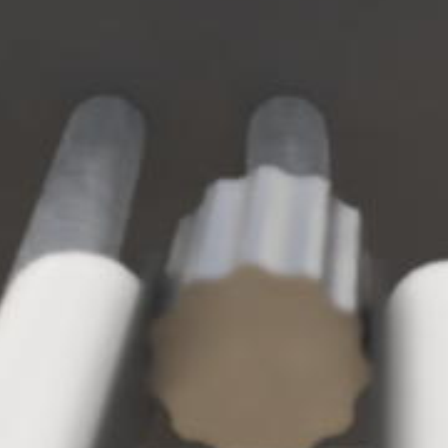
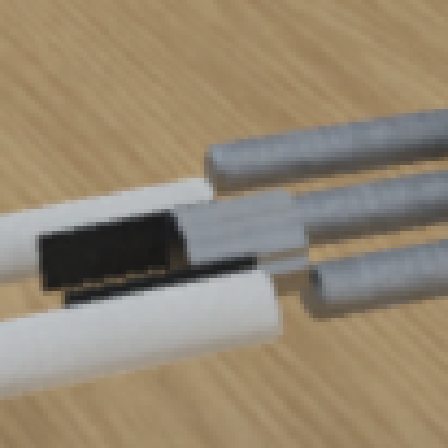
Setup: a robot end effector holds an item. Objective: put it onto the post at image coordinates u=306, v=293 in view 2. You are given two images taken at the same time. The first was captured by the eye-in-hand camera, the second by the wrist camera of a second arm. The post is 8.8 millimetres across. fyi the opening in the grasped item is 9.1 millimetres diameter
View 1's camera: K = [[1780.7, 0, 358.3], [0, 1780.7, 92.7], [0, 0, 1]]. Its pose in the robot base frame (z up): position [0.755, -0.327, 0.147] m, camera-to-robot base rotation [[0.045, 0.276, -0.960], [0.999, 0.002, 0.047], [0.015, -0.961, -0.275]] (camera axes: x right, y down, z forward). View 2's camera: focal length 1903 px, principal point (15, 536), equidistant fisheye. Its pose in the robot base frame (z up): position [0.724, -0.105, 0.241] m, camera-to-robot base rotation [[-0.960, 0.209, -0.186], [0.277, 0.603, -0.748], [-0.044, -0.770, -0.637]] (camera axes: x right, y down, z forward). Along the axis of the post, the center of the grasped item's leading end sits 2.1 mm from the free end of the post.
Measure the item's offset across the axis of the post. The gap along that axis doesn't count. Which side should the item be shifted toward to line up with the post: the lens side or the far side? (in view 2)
the far side

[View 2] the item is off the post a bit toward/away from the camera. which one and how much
toward, 3.8 mm

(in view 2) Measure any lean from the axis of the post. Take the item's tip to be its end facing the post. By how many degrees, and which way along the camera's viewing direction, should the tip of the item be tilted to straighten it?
5° away from the camera

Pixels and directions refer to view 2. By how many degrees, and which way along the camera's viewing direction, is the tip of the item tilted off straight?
5° toward the camera

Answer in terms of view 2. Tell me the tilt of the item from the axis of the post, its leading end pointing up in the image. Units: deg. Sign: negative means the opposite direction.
1

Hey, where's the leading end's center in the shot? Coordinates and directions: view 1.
(273, 259)

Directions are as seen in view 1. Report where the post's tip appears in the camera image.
(291, 353)

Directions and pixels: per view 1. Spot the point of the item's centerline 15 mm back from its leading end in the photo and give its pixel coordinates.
(260, 348)

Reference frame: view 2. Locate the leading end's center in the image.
(292, 240)

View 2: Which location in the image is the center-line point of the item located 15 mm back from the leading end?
(195, 259)

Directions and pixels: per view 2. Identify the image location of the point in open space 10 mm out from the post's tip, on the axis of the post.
(245, 305)

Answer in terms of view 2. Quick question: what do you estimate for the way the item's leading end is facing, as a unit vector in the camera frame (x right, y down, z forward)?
[0.97, -0.22, 0.10]

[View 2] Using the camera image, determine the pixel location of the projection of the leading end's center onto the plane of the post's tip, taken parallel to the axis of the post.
(305, 237)

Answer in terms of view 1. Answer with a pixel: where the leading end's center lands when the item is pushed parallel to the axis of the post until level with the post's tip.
(273, 249)
